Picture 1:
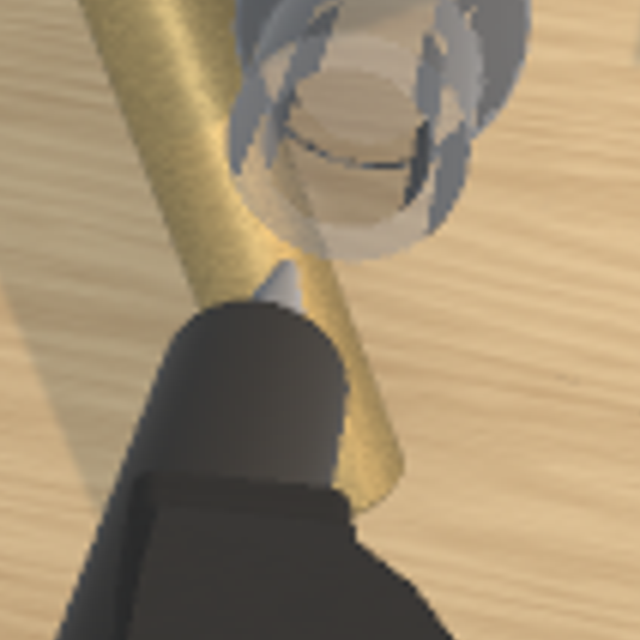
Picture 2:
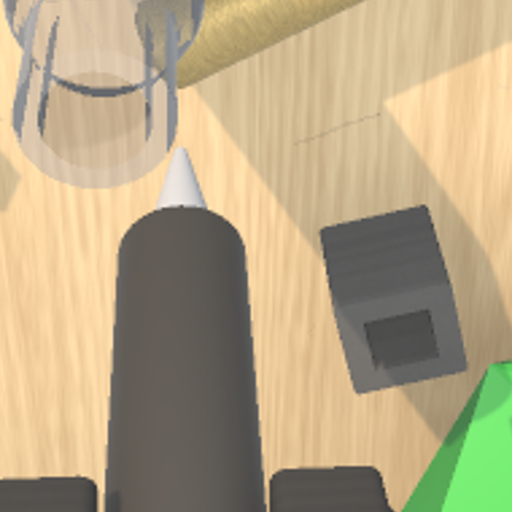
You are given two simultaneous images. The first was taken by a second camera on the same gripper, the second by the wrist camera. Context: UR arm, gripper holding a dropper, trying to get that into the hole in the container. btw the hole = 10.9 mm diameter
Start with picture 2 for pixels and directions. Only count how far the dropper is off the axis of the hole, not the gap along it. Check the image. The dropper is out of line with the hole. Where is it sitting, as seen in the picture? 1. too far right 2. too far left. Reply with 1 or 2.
1
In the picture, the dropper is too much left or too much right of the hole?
Too much right
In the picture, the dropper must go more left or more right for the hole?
More left
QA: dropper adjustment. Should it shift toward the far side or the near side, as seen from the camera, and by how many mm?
Near side, 2 mm
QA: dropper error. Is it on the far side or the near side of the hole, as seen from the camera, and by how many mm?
Far side, 2 mm
